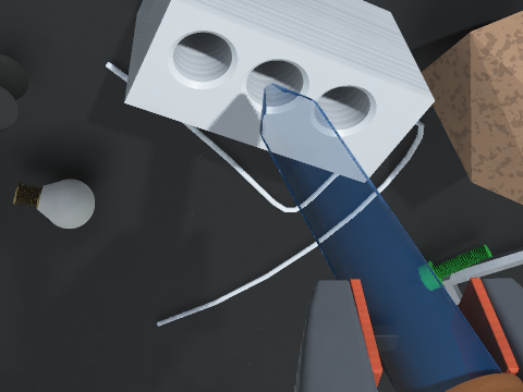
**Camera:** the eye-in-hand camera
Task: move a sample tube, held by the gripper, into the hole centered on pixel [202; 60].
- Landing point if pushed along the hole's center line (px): [265, 57]
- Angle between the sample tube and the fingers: 14.1°
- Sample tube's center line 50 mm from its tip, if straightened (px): [291, 216]
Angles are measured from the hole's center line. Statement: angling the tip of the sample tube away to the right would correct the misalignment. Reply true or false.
true
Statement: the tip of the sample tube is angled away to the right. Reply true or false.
false
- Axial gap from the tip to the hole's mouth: 17.4 mm
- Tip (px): [270, 89]
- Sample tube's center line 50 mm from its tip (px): [342, 209]
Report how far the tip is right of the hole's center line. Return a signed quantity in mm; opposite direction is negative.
20.1
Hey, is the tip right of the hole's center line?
Yes
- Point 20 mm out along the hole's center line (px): [203, 98]
